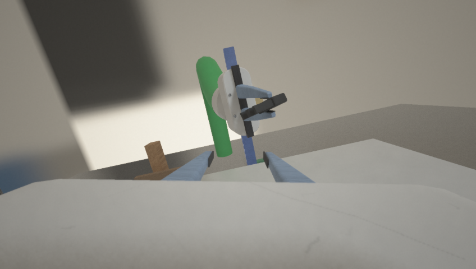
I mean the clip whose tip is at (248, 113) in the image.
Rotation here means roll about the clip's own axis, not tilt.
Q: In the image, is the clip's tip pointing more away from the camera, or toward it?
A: toward

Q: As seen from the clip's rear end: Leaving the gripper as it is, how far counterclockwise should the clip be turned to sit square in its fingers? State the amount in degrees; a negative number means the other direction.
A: 17

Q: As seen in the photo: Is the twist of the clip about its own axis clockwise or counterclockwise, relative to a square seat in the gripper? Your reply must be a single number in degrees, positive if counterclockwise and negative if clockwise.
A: 17
